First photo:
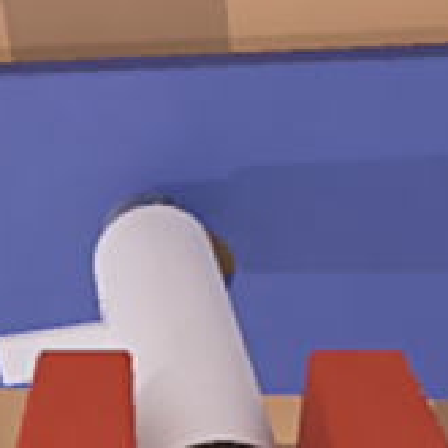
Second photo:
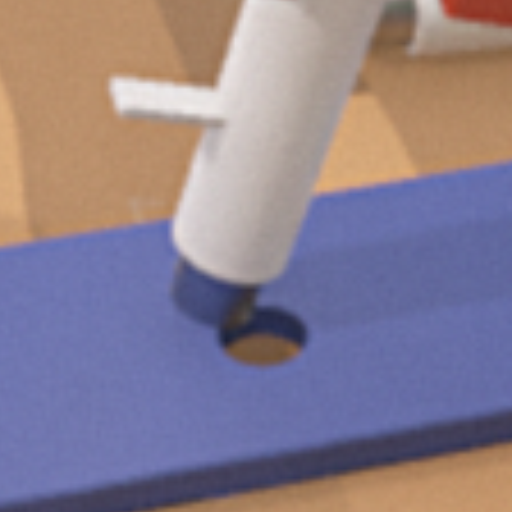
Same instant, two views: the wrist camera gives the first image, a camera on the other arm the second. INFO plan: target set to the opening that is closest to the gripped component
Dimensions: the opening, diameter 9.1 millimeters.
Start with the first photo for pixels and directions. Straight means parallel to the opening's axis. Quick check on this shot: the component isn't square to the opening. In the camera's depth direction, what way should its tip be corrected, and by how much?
Toward the camera, 7.5°
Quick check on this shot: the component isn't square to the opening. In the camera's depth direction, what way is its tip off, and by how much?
Away from the camera, 7.5°
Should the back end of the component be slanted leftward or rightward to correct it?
It should be slanted leftward.
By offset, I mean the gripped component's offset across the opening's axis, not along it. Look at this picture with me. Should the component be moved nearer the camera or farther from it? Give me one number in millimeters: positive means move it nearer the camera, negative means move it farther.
-2.6 mm
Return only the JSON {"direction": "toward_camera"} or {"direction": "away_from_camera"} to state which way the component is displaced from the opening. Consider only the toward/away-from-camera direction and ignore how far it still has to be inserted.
{"direction": "toward_camera"}
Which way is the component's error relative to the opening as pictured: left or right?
Left
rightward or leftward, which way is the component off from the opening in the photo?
leftward
